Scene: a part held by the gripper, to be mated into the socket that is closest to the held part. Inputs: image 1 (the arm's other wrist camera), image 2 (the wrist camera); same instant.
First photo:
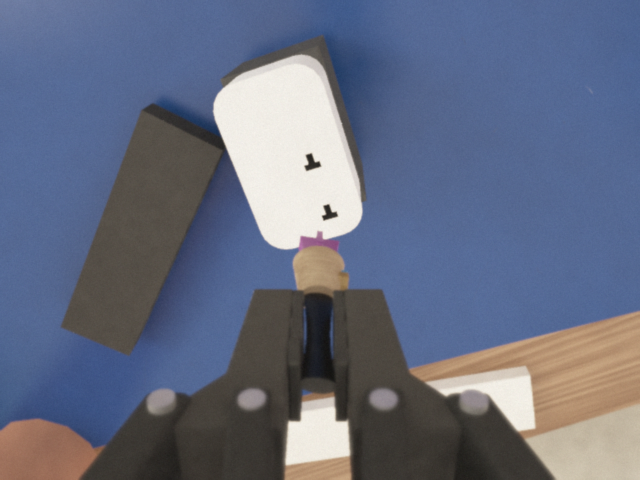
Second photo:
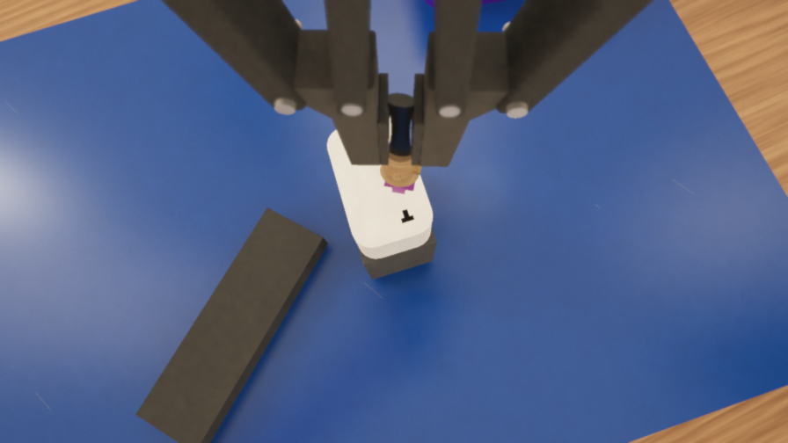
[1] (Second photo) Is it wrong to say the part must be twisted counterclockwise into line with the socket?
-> No
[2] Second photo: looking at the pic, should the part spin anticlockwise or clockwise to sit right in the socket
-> anticlockwise
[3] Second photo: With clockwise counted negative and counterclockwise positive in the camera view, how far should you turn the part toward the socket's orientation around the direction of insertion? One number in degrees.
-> +27°
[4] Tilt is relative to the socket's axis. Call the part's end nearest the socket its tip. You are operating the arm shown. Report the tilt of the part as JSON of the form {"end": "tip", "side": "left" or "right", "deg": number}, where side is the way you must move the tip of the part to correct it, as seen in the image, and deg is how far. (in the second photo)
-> {"end": "tip", "side": "right", "deg": 2}
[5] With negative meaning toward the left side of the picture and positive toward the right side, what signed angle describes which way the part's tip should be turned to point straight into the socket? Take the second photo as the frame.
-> +2°
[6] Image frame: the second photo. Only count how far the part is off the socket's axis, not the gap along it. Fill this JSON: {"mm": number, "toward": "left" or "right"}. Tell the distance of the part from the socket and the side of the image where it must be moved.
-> {"mm": 2, "toward": "right"}
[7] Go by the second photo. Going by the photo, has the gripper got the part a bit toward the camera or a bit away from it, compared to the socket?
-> A bit away from the camera, 3 mm.
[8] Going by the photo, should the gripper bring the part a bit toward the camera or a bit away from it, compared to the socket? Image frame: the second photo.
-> A bit toward the camera, 3 mm.
